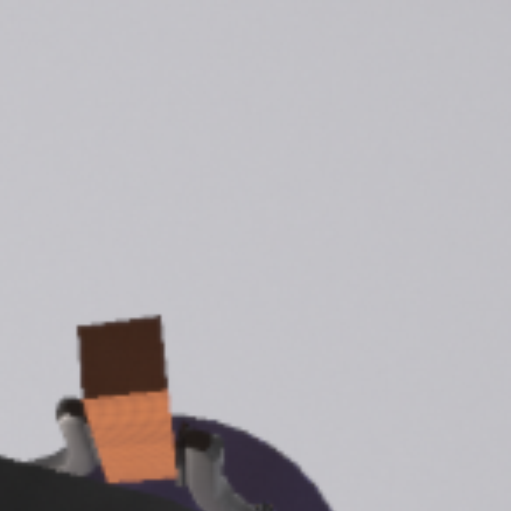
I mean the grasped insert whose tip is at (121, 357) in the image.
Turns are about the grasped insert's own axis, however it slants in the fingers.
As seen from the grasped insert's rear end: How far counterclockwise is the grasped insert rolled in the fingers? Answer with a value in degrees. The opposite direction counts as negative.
-23

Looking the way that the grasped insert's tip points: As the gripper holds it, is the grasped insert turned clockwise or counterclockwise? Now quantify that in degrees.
Clockwise, 23°
